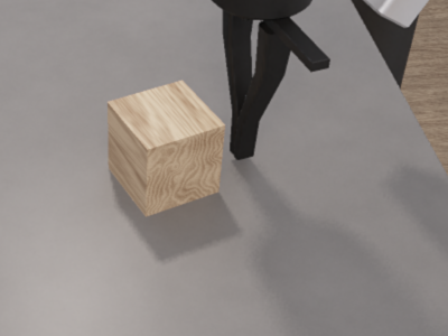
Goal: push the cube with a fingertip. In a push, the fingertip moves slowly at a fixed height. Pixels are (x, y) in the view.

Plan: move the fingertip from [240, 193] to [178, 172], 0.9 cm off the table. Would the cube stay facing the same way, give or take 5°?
No.
